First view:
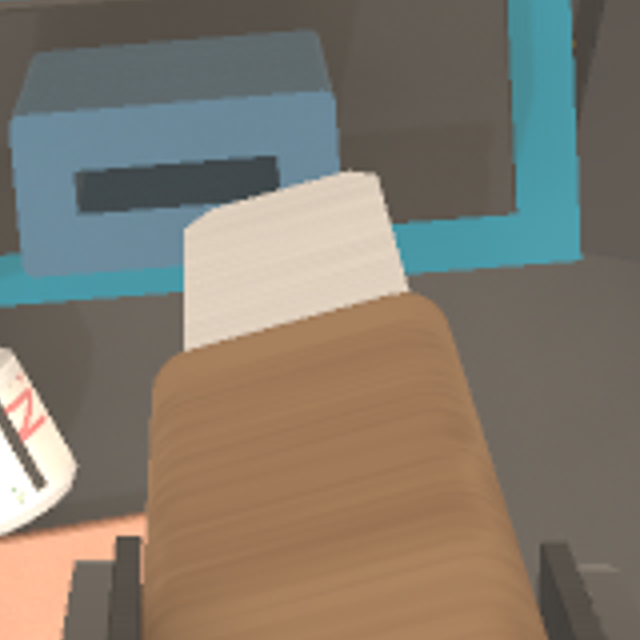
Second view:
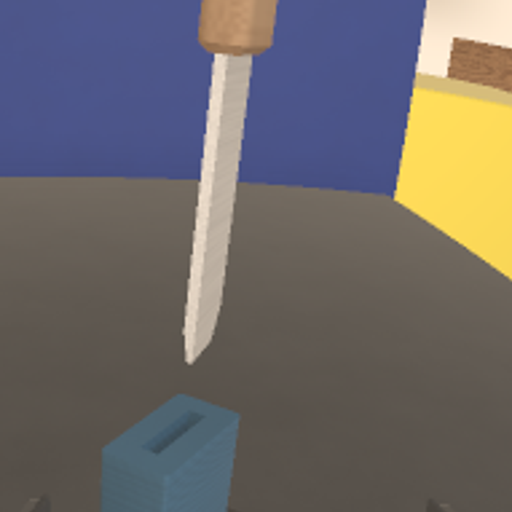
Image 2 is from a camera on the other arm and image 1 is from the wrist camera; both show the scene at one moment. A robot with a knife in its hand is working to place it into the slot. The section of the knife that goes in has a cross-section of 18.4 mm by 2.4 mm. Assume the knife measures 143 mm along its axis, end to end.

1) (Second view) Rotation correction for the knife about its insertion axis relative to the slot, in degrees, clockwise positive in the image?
+11
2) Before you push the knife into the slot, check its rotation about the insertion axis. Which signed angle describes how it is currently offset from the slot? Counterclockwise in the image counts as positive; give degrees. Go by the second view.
+11°
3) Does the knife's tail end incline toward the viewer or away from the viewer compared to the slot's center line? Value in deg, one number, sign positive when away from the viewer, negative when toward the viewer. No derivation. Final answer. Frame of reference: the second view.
0
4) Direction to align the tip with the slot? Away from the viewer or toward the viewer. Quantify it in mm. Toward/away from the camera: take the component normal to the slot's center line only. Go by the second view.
toward, 9.5 mm
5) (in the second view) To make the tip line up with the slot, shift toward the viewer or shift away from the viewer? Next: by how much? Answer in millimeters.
toward, 9.5 mm
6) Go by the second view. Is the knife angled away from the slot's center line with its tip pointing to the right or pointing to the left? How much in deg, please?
left, 1°
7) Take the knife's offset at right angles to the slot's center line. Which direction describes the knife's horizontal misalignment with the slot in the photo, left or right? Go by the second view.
Right
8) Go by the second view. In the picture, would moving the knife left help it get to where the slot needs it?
Yes
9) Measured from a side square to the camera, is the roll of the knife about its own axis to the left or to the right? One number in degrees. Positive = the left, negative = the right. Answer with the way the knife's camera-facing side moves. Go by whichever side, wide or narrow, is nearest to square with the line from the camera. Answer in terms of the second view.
+15
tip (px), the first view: x=281, y=195
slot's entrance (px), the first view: x=177, y=185
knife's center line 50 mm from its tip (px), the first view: x=298, y=328
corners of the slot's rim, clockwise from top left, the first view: x=73, y=171, x=277, y=155, x=281, y=198, x=77, y=215
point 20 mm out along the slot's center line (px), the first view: x=175, y=225
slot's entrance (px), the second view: x=174, y=431
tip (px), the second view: x=199, y=351
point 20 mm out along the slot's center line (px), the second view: x=181, y=347
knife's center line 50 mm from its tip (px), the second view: x=226, y=124
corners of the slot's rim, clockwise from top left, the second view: x=140, y=447, x=188, y=410, x=205, y=416, x=158, y=454
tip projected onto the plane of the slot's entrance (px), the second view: x=192, y=411
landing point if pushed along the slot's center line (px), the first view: x=277, y=166
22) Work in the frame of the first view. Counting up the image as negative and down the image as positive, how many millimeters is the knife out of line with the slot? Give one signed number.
-2.0 mm
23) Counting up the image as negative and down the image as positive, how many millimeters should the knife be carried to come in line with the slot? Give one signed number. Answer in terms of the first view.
+2.0 mm
